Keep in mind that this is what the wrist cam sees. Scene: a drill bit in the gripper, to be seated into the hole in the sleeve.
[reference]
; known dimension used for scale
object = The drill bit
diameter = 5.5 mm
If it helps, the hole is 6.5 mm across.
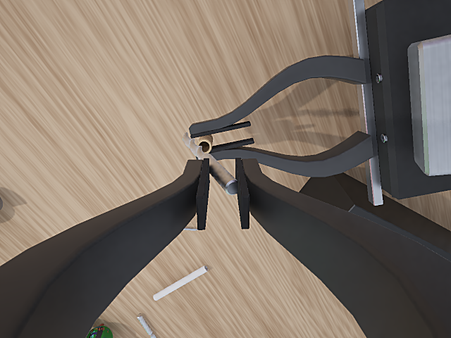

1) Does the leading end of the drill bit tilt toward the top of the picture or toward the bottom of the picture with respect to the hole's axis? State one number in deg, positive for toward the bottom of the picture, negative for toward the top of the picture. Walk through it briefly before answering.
Leading end at (185, 136)
50 mm back along its center line: (214, 167)
If it were straight, that would be at (170, 157)
The difference has a component of 12.2 px toward the bottom of the picture
At about 2.54 px/mm, that's 12.2 / 2.54 = 4.8 mm
Its back end leans asin(4.8 / 50) = 6° that way, so its leading end points toward the top of the picture
Answer: -6

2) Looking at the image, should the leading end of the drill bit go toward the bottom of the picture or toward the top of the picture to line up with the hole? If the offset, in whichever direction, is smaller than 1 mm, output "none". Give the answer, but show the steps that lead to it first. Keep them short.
Leading end at (185, 136), hole at (204, 146)
Gap along the axis ≈ 13.1 mm
Pushed straight in, it lands at (187, 133)
Its miss has a component of 13.6 px toward the top of the picture
Scale that way ≈ 1.72 px/mm
Offset = 13.6 / 1.72 = 7.9 mm
Answer: Down

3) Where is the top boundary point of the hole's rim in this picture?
(204, 141)

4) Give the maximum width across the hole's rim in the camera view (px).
11

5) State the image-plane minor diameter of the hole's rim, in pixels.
11

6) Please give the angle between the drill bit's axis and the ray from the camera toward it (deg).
19

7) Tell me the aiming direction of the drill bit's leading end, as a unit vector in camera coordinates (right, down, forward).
[-0.34, -0.33, 0.88]
